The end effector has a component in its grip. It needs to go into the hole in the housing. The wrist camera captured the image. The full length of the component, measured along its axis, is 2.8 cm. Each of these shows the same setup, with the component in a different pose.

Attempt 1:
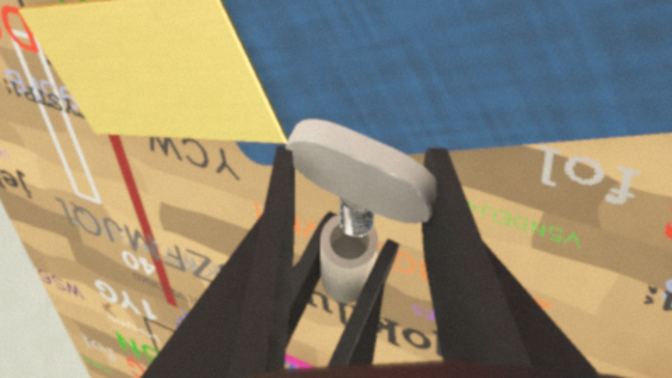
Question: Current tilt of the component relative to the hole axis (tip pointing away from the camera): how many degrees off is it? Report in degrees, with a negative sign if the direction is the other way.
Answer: -1
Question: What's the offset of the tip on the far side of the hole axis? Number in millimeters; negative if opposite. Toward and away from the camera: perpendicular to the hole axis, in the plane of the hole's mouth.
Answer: 1.7
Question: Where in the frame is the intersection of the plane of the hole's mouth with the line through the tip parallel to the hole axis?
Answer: (355, 231)

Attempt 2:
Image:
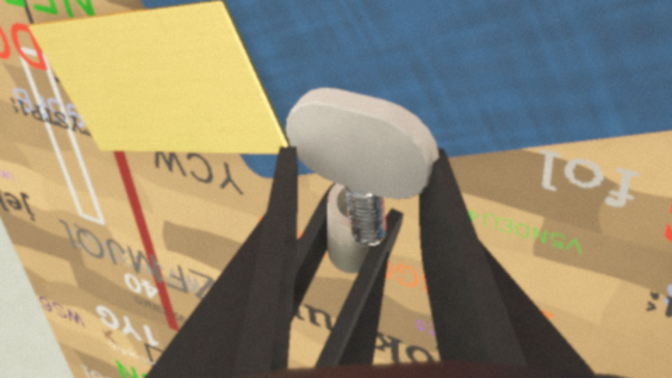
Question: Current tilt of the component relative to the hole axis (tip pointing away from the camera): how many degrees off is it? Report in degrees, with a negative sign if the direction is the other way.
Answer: -19
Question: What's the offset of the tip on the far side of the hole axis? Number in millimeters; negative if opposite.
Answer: -8.8
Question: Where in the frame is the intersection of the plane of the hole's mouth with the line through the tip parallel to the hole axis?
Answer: (366, 250)

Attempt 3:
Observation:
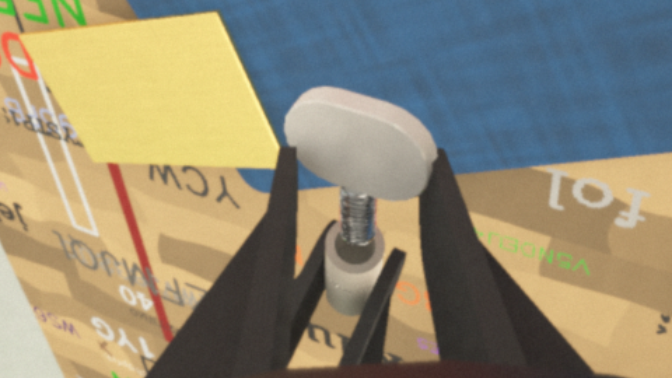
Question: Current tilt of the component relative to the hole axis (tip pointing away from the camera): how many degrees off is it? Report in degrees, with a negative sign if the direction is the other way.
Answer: -19
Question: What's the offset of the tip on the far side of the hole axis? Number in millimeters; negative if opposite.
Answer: 1.2
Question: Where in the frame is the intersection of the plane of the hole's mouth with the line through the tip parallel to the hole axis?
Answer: (357, 238)

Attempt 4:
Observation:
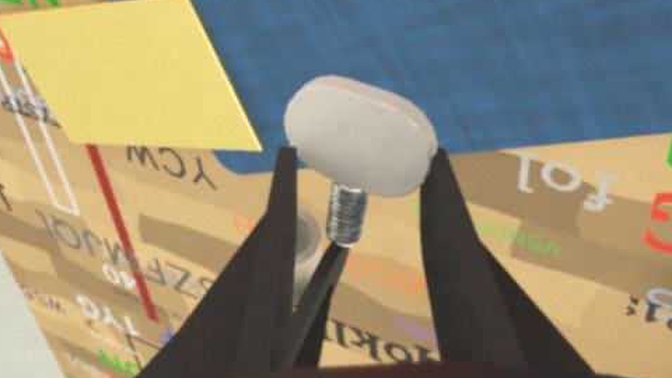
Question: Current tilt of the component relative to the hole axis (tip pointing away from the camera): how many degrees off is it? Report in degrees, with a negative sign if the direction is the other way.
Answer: -28
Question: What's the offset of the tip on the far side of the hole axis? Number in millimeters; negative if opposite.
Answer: -0.5
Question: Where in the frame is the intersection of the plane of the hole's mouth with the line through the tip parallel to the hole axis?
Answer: (342, 237)

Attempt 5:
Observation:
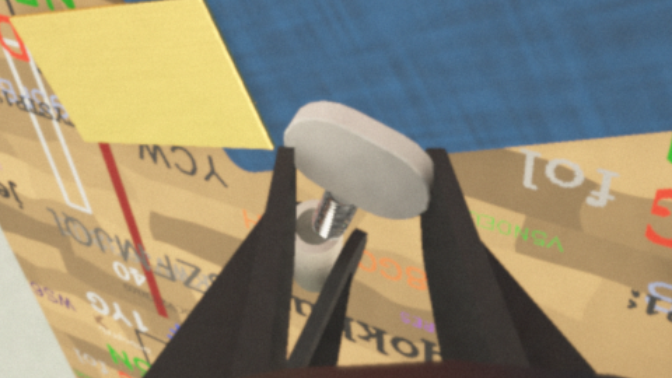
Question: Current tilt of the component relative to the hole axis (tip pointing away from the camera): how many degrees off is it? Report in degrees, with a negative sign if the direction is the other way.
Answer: -8
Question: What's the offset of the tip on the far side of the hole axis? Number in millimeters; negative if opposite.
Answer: -2.4
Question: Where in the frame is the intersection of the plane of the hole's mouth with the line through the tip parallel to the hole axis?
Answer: (328, 239)

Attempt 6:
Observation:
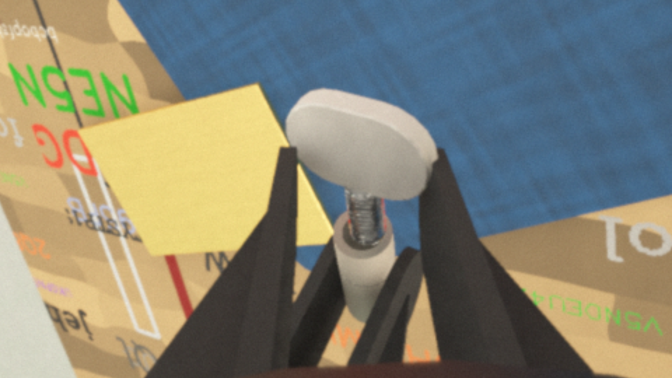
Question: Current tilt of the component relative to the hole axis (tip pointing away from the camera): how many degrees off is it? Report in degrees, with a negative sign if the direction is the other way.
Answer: -9
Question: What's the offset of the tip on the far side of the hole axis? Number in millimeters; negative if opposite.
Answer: -0.7
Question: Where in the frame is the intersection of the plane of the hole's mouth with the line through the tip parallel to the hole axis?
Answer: (368, 235)
